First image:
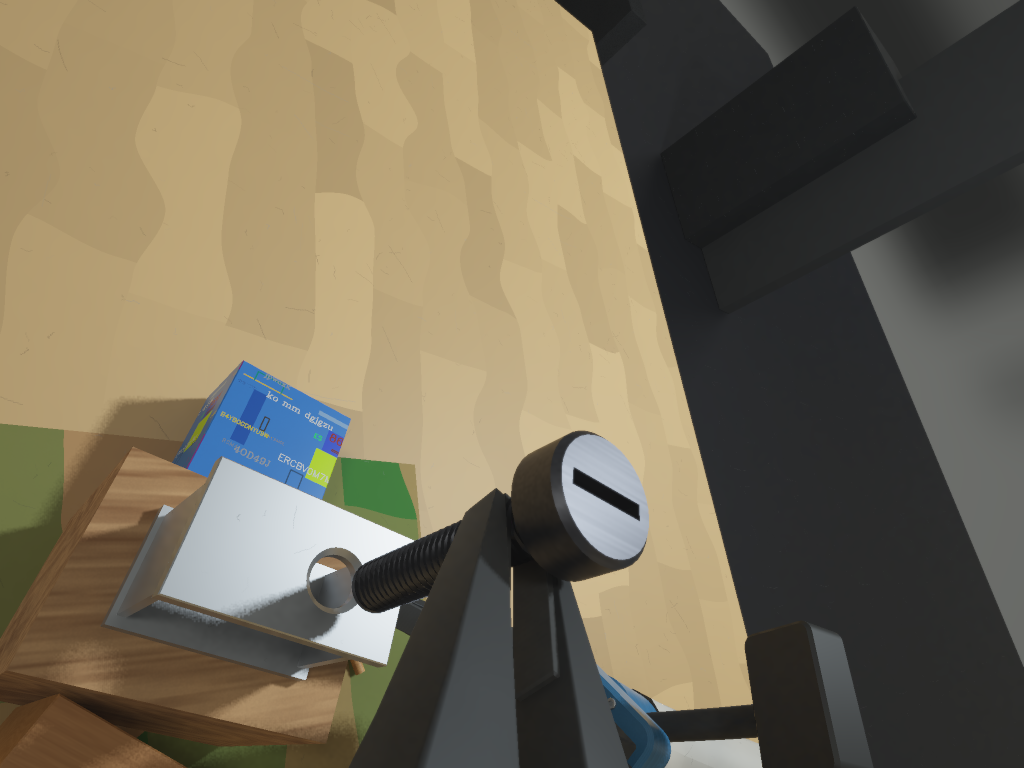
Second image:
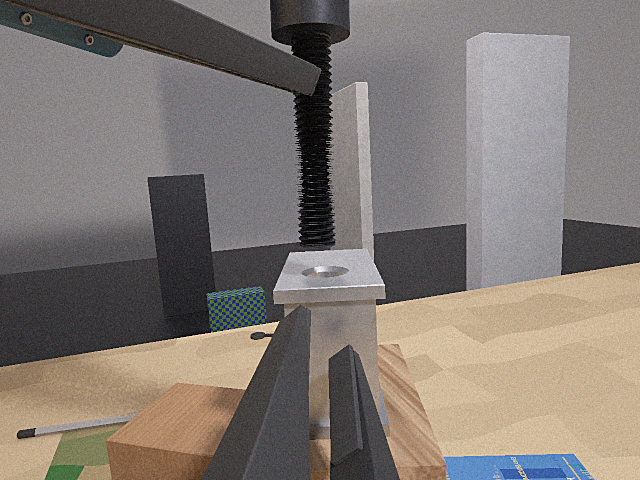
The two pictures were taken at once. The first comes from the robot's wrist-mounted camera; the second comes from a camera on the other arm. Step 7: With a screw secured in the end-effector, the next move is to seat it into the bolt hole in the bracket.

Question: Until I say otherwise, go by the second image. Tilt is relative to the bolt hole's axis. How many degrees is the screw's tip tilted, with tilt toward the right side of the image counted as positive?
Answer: -2°
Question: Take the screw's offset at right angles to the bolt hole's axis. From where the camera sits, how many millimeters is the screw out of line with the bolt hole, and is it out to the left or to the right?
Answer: 3 mm, to the left
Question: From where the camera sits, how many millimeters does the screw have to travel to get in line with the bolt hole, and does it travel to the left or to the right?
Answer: 3 mm, to the right
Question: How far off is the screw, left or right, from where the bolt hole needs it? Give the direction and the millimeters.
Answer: 3 mm left
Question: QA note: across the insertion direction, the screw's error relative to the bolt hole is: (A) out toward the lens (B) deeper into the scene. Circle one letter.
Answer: A
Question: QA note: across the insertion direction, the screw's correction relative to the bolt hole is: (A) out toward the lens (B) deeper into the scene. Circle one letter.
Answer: B
